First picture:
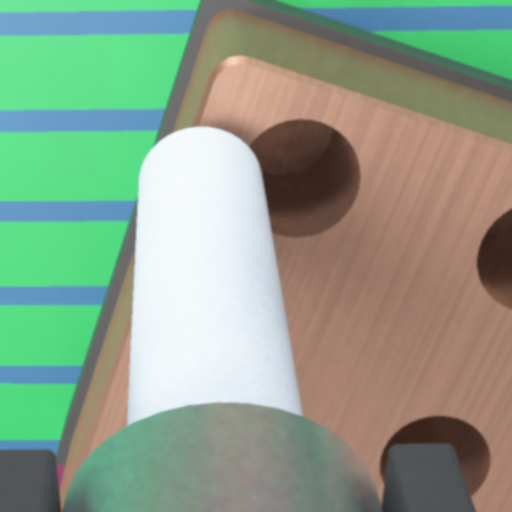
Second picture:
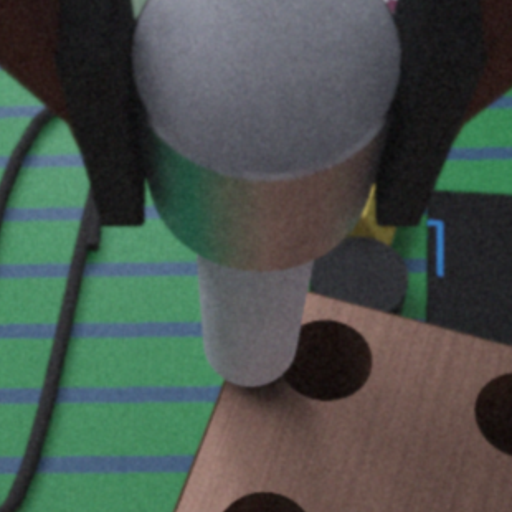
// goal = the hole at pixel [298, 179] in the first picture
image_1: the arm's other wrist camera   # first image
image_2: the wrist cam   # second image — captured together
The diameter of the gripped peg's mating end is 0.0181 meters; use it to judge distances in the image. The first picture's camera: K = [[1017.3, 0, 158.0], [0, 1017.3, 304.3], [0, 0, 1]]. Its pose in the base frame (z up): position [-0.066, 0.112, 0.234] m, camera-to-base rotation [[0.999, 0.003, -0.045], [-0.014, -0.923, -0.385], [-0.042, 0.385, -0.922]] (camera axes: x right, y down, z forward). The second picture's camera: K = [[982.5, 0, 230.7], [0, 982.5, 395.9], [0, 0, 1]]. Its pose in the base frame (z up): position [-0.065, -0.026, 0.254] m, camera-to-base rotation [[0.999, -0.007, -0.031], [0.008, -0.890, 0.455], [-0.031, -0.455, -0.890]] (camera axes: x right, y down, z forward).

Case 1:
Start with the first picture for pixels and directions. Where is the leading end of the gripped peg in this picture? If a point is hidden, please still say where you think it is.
(200, 181)

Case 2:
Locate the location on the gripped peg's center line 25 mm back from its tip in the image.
(205, 270)

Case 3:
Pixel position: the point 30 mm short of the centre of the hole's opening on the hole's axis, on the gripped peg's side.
(319, 244)

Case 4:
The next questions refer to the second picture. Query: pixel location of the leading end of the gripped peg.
(249, 343)

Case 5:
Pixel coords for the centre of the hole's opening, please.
(325, 359)

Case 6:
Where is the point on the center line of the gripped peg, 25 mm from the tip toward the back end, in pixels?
(252, 295)

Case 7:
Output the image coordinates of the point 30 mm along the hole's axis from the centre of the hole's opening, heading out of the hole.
(335, 274)

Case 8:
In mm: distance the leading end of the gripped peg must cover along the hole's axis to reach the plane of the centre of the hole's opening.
4.7 mm

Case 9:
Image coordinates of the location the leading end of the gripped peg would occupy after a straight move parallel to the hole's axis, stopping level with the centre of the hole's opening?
(250, 355)

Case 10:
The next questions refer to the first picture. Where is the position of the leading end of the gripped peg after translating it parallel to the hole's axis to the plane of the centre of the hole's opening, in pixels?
(200, 172)

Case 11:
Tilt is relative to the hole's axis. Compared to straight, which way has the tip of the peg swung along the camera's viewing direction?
Toward the camera

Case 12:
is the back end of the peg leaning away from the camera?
yes

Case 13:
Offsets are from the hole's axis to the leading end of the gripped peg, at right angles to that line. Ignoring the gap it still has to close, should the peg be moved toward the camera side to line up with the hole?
No

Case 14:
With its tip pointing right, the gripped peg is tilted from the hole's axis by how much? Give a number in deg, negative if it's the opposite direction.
0
